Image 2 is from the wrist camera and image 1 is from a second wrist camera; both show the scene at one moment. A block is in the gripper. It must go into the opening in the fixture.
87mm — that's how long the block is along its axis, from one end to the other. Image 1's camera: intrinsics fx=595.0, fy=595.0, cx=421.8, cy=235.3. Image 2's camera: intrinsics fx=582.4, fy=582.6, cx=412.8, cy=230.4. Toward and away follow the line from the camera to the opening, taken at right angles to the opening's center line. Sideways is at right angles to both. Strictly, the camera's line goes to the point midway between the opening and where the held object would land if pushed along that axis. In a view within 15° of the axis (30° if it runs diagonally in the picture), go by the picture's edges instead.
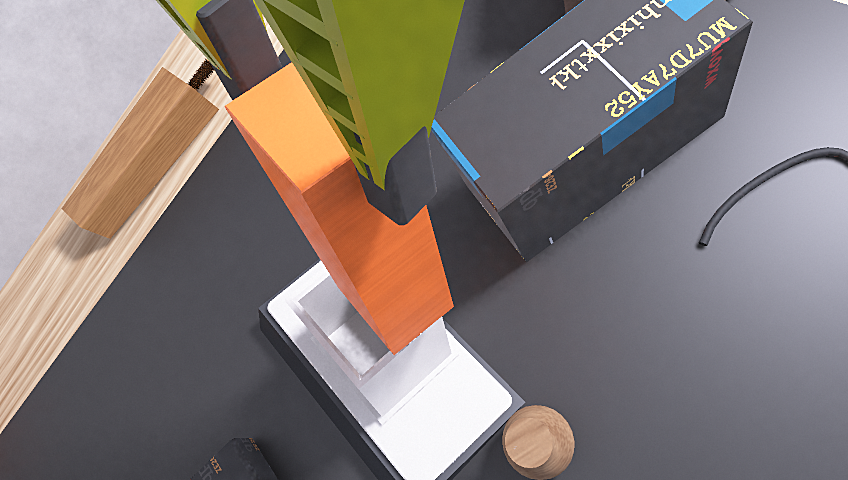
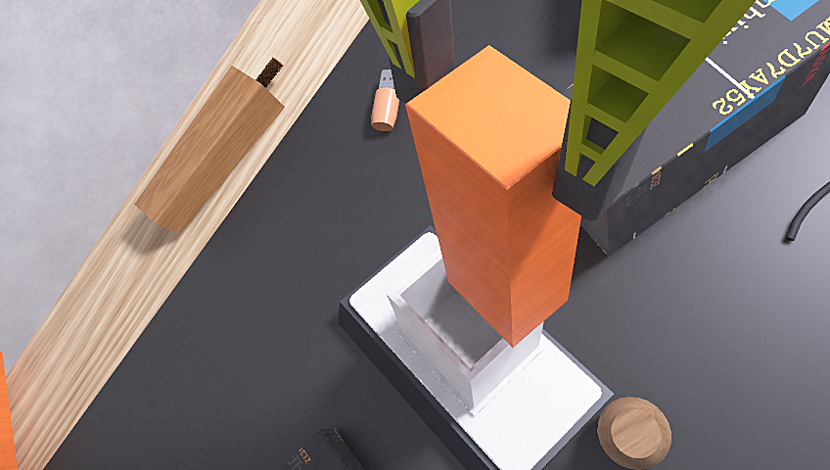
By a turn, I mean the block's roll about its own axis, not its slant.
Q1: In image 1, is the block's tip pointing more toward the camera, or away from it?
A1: away

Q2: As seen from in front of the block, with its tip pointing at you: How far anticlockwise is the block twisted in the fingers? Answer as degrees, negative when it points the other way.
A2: +9

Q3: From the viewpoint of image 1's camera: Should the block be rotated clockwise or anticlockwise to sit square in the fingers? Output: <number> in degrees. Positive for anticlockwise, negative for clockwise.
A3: +9
